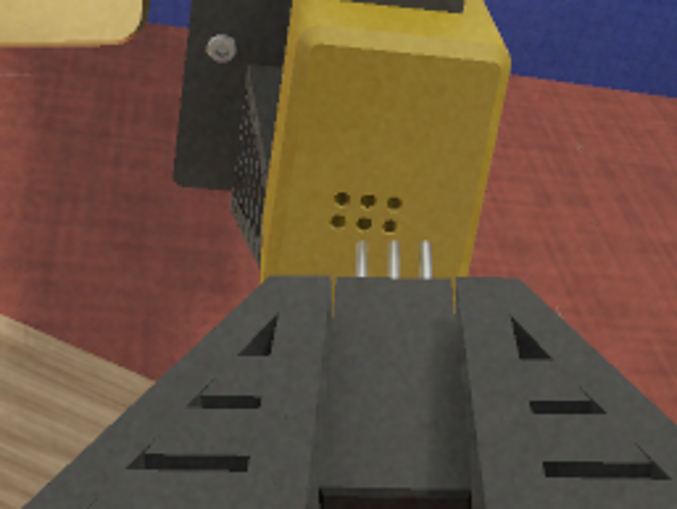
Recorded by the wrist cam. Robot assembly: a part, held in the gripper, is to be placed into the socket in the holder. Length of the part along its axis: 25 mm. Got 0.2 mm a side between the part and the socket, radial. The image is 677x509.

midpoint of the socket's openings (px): [366, 213]
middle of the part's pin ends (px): [393, 259]
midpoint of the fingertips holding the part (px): [394, 357]
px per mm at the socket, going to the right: 10.4
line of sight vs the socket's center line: 35°
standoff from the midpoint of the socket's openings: 13.6 mm
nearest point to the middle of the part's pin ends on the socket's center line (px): [378, 313]
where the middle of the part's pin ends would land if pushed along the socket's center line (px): [378, 166]
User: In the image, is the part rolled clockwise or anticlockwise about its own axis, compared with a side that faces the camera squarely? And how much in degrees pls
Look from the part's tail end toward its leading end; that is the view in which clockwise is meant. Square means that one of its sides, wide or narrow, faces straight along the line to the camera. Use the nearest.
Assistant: 0°
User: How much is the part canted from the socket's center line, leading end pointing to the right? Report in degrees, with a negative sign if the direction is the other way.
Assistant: 5
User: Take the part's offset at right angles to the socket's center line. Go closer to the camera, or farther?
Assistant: Farther.
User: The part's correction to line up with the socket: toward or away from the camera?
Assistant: Away
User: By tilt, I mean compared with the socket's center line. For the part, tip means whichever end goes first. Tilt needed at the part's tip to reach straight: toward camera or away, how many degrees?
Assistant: Toward, 3°
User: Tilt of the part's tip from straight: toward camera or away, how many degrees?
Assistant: Away, 3°
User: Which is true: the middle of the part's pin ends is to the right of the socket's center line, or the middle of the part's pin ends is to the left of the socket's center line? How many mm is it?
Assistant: right, 1.8 mm
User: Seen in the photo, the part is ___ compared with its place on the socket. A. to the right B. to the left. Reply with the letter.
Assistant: A
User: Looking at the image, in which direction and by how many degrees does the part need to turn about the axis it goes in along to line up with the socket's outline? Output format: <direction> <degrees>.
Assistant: clockwise 9
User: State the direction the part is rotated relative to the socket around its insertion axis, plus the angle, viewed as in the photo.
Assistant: counterclockwise, 9°
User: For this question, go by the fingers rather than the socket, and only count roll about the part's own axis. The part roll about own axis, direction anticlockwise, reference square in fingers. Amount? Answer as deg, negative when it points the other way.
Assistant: 0
